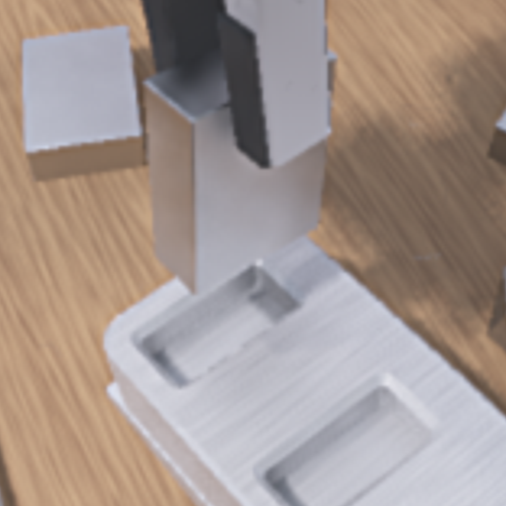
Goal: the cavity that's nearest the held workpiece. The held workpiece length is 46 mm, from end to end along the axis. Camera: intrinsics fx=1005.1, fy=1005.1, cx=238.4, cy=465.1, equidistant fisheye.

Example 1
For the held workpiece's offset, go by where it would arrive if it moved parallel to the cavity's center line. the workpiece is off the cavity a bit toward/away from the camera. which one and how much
away, 3.6 mm
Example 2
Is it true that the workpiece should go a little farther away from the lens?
No
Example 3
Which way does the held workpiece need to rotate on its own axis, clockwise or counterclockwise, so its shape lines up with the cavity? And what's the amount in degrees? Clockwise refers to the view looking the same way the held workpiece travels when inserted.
0°
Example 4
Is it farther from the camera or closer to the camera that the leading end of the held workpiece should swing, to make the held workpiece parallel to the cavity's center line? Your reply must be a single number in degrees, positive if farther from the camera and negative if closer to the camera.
3
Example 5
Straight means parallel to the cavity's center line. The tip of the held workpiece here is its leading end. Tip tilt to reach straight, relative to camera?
3° away from the camera.
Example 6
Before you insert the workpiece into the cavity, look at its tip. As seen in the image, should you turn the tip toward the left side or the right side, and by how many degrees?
The right side, 6 degrees
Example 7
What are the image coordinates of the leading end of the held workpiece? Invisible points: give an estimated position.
[237, 240]
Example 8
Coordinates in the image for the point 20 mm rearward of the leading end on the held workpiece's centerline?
[239, 170]
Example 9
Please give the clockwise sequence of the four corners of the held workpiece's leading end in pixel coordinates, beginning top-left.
[156, 255], [274, 191], [316, 227], [196, 295]
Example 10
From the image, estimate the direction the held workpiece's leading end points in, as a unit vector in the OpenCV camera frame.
[-0.02, 0.51, 0.86]
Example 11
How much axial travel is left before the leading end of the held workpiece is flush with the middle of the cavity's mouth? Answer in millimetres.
21.6 mm
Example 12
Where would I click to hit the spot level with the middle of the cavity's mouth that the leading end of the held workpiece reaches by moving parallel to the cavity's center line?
[244, 301]
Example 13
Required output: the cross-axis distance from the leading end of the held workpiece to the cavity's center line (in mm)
7.2 mm
